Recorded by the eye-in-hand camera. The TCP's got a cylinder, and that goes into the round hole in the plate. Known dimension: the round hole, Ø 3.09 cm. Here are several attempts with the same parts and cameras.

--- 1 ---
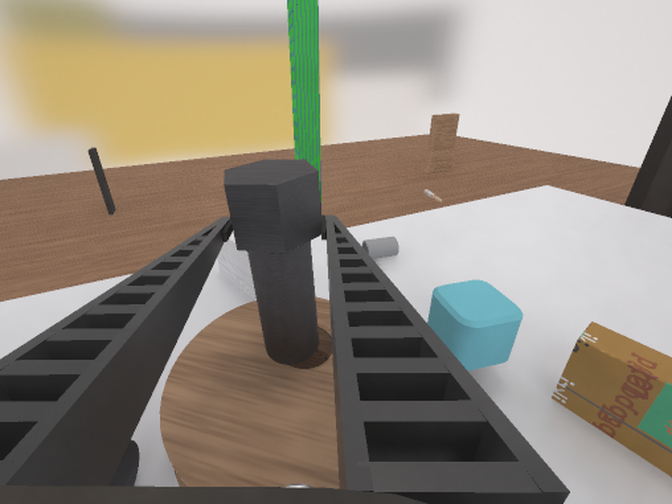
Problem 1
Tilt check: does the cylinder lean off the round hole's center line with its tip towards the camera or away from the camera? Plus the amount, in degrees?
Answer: 0°

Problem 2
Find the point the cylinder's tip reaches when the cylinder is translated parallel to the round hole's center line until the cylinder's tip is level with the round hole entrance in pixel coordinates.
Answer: (292, 343)

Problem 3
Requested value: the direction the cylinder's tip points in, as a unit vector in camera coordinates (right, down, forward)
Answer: [0.08, 0.91, 0.41]

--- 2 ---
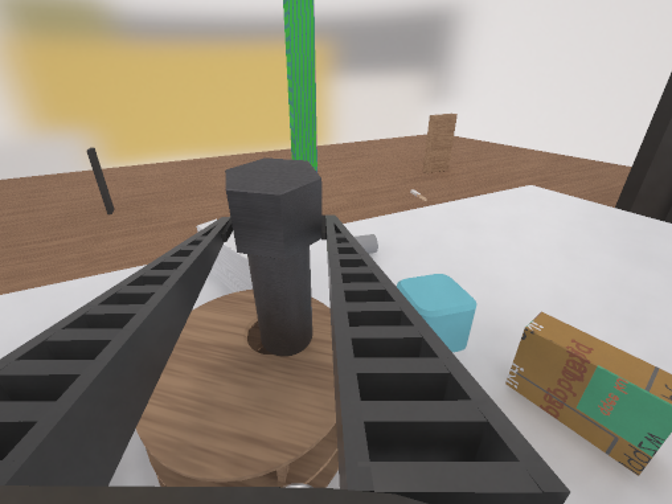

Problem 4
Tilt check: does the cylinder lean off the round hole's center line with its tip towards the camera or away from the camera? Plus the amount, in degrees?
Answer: Away, 5°

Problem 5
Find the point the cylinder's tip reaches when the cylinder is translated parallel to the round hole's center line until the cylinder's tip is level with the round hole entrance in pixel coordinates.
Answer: (287, 337)

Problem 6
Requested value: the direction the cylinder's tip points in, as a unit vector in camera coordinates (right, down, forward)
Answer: [0.03, 0.87, 0.50]

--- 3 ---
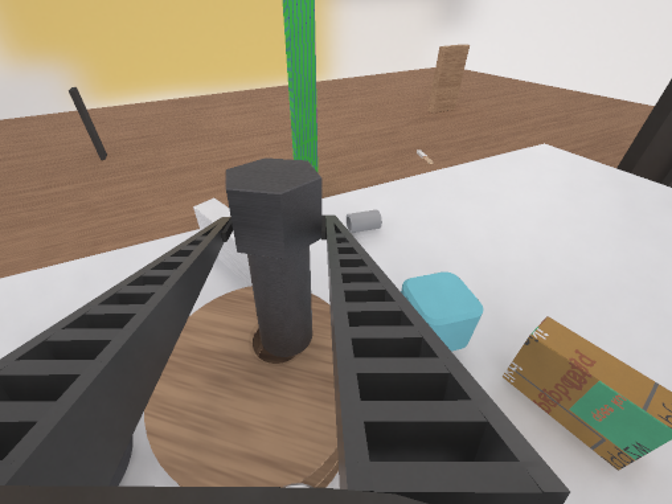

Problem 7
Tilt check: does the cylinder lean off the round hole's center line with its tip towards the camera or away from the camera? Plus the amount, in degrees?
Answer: Towards, 6°

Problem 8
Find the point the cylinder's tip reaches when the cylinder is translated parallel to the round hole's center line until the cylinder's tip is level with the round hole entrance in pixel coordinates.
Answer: (287, 341)

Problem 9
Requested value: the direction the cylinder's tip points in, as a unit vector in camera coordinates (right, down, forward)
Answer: [0.02, 0.87, 0.49]

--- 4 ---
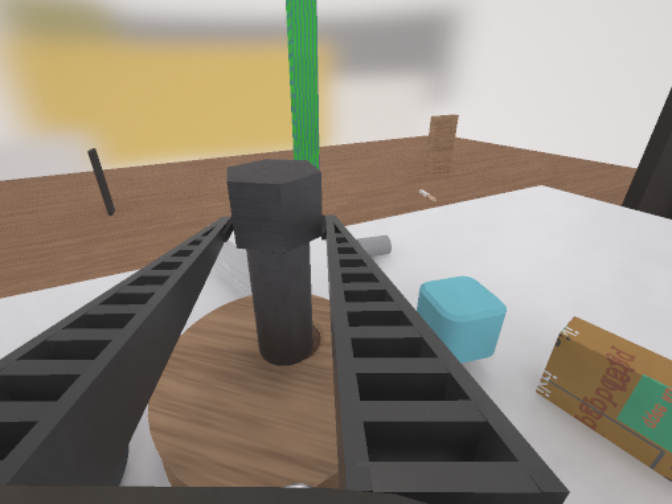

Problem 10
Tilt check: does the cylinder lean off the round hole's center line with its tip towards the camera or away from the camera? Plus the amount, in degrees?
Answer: Towards, 1°

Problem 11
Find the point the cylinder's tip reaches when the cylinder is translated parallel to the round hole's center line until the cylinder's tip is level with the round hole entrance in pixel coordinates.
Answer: (286, 343)

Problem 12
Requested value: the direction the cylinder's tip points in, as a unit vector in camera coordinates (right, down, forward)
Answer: [0.03, 0.92, 0.40]

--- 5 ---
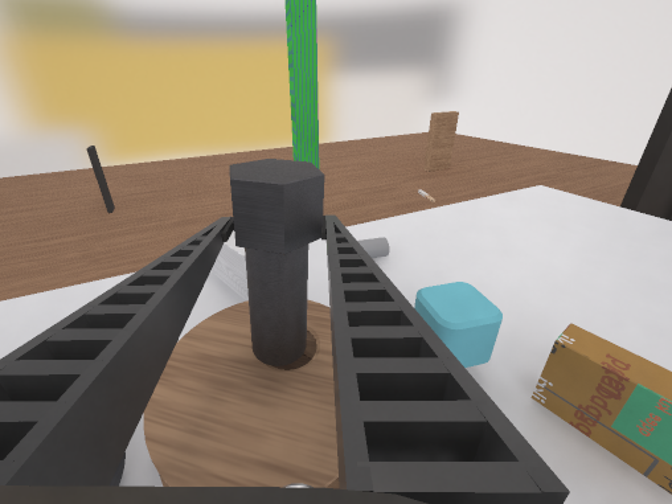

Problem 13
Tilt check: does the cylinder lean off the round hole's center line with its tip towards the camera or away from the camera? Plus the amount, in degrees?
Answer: Towards, 1°

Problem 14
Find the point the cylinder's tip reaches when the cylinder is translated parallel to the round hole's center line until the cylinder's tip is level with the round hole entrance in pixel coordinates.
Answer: (280, 348)

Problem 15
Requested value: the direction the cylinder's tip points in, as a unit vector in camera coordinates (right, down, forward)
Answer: [-0.02, 0.92, 0.40]

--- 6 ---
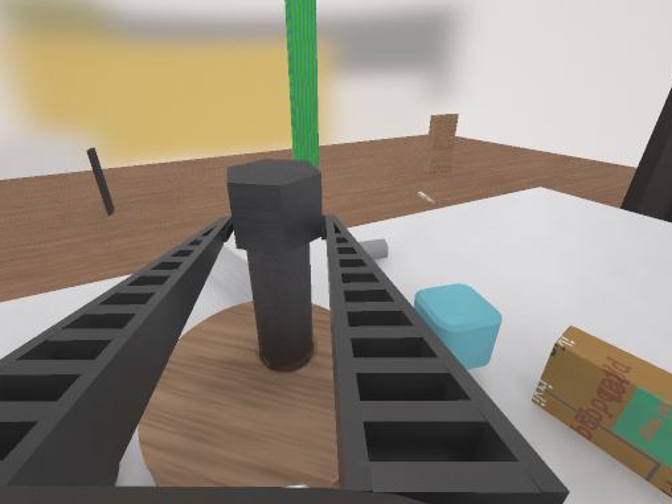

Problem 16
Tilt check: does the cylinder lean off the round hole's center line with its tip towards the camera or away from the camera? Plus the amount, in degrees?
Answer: 0°

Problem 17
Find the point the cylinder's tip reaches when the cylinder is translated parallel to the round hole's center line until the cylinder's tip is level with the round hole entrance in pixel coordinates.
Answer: (286, 346)

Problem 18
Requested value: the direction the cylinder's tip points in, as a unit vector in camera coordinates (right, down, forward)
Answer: [0.03, 0.91, 0.41]

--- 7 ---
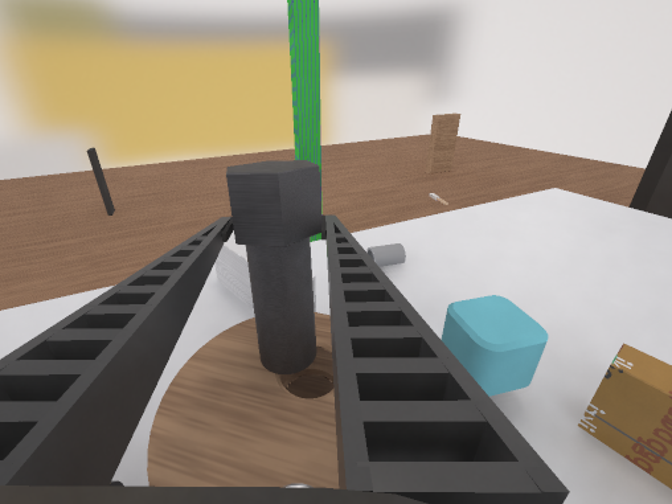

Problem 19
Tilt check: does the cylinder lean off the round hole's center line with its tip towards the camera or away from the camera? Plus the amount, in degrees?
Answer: Towards, 7°

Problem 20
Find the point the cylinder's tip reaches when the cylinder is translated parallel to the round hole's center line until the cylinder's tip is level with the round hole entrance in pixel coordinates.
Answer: (288, 354)

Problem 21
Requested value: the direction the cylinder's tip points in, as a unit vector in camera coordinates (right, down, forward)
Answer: [0.05, 0.95, 0.30]

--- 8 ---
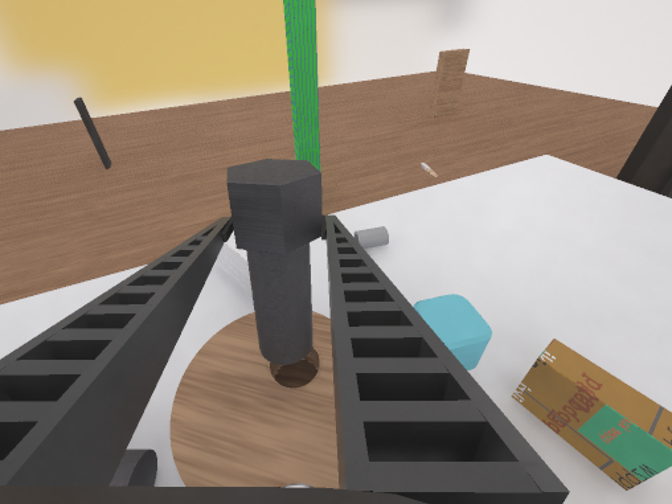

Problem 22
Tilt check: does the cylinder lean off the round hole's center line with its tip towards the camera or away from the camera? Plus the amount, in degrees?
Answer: Towards, 10°

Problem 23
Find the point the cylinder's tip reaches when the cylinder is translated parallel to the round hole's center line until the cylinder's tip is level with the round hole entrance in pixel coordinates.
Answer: (290, 368)

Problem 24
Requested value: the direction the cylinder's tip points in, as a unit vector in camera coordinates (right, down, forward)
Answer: [0.03, 0.91, 0.41]
